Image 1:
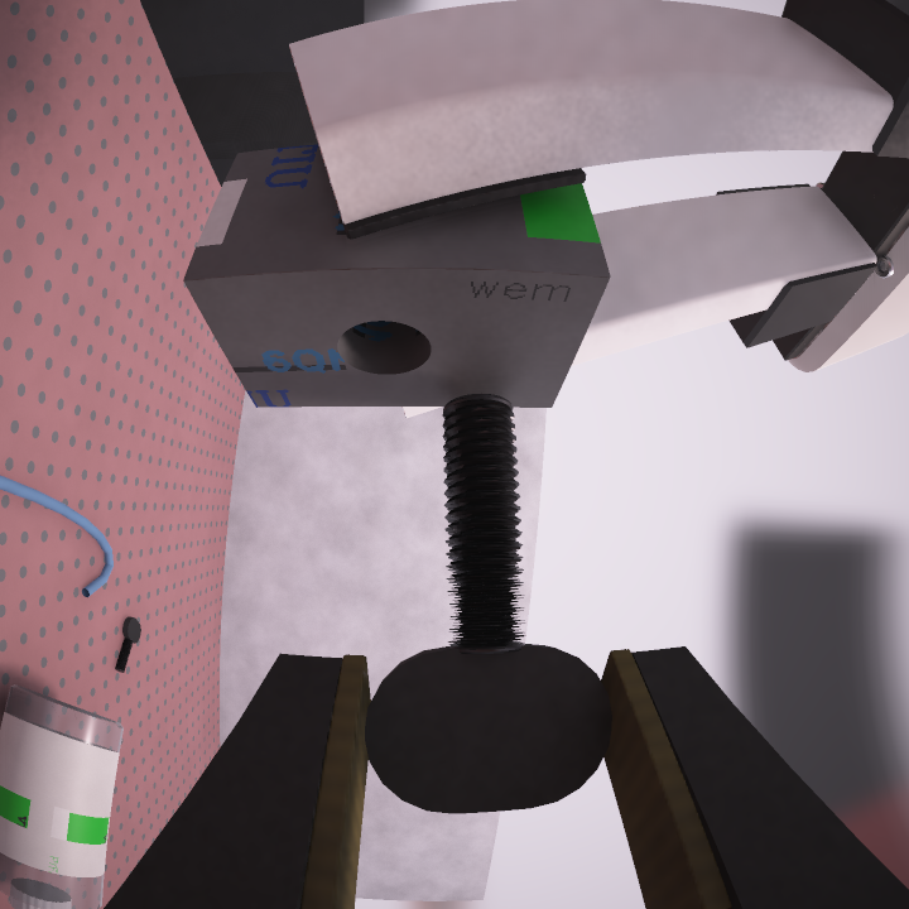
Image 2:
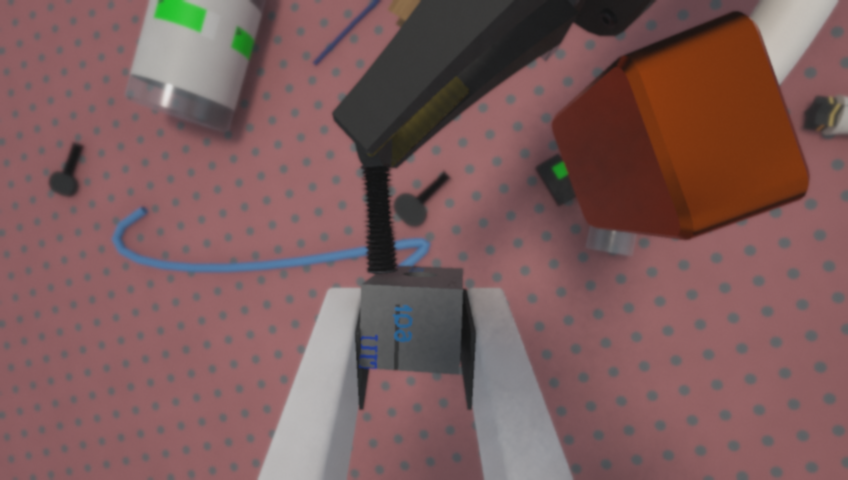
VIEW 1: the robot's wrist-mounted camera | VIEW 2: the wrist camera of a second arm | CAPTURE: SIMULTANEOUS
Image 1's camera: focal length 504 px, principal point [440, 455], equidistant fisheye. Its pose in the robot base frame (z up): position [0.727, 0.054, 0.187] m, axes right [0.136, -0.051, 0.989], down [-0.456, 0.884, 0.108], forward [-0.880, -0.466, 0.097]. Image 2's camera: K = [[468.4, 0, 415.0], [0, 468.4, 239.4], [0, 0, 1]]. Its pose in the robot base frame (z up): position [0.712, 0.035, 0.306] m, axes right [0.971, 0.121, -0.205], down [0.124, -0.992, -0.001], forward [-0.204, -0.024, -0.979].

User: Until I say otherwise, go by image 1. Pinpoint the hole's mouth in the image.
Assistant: [384, 349]
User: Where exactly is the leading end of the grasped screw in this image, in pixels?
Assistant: [478, 407]
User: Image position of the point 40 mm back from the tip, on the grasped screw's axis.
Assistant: [489, 783]
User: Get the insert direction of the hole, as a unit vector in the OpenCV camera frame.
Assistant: [-0.01, -0.92, 0.39]
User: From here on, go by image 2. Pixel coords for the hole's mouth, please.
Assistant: [420, 274]
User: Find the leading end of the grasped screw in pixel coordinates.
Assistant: [382, 271]
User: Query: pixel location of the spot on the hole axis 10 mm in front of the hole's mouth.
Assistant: [421, 236]
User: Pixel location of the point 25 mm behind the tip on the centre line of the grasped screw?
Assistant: [376, 168]
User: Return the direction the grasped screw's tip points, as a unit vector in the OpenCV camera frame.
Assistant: [0.05, 1.00, 0.08]
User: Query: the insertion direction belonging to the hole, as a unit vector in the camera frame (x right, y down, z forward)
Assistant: [-0.03, 1.00, 0.08]
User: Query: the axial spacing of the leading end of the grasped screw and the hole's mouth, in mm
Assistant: 1.8 mm
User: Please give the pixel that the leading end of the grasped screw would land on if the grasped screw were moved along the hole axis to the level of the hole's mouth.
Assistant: [382, 278]
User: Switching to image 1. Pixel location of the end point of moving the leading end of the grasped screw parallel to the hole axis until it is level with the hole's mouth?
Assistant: [477, 393]
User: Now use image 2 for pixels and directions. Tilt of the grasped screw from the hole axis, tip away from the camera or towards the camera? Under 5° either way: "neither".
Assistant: neither
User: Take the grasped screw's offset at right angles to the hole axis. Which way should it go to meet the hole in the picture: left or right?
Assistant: Right
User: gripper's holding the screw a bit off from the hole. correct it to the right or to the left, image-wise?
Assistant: to the right
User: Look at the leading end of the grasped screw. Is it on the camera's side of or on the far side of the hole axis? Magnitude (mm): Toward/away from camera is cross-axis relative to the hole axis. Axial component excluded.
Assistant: camera's side, 8.6 mm
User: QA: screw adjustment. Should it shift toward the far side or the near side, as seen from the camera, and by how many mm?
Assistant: Far side, 8.6 mm
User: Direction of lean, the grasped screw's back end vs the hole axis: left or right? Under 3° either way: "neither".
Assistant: left
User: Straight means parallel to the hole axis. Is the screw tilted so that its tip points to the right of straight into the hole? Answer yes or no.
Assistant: yes
